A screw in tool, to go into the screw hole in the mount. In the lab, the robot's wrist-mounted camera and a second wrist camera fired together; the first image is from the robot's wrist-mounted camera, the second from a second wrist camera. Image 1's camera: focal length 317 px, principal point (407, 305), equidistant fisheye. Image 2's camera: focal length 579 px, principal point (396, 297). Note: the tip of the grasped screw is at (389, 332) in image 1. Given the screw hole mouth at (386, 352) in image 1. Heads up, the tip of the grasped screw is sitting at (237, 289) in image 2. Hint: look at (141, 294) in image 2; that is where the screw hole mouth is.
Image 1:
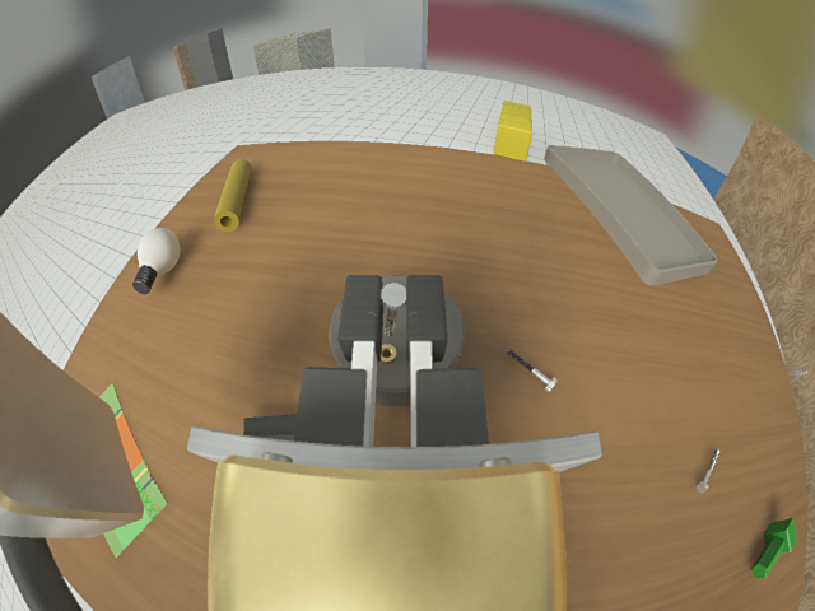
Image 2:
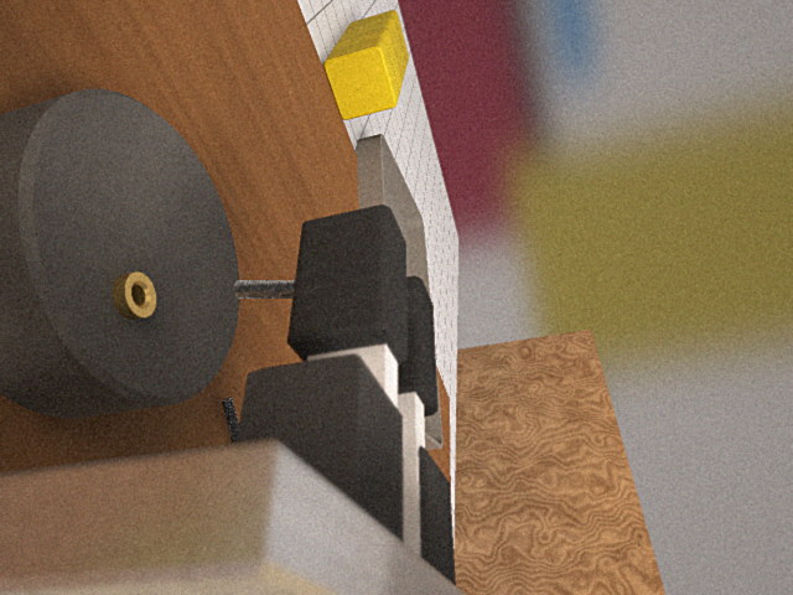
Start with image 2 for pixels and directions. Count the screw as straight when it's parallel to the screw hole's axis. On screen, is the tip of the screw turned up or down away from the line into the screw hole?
up
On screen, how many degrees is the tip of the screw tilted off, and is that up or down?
10.2°, up
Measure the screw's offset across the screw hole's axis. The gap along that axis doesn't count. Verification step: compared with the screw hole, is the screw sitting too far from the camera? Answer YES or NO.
YES
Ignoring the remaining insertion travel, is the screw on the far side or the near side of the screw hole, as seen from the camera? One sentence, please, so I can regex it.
It is on the far side.
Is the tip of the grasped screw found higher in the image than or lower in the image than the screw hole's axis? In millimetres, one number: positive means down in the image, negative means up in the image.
2.2
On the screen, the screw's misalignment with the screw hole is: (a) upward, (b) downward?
(b) downward
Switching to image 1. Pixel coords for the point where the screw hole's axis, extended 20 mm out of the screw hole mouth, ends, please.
(383, 324)
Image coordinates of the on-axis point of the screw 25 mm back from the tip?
(393, 297)
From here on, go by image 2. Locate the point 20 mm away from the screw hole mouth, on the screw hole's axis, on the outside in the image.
(250, 272)
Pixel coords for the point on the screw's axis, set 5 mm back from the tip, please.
(266, 289)
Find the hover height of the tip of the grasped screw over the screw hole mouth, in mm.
16.9 mm
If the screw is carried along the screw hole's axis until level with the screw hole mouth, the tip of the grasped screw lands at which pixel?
(147, 307)
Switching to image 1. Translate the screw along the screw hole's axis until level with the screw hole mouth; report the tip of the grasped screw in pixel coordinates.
(391, 355)
